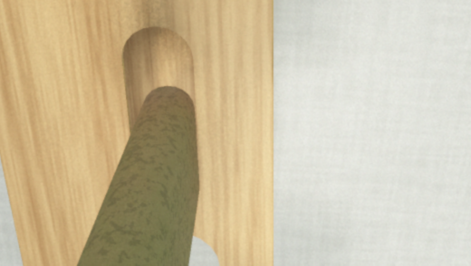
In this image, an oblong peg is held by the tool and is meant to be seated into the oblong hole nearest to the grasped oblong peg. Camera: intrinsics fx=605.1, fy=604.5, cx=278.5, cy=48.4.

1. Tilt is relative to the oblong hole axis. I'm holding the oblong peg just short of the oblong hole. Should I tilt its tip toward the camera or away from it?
Toward the camera.
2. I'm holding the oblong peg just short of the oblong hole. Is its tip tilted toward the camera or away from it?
Away from the camera.
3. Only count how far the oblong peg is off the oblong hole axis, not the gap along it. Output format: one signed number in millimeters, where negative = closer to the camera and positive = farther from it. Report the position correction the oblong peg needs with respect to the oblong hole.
-12.8
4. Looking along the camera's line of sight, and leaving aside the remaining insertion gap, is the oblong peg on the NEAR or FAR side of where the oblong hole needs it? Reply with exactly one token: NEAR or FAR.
FAR
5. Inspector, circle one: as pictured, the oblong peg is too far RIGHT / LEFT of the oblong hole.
Right
